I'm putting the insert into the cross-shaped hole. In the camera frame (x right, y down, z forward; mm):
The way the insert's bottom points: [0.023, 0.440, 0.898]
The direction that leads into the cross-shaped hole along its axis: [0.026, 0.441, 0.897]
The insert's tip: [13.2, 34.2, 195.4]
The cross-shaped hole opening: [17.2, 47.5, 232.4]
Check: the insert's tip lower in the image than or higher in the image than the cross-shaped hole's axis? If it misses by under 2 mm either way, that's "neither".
Lower
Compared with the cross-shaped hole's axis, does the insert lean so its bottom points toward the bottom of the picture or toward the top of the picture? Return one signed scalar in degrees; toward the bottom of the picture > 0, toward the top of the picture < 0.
0
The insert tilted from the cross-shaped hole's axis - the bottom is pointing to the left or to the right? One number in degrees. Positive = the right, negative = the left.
0
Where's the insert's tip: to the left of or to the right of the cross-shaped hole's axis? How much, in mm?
Left, 3.0 mm
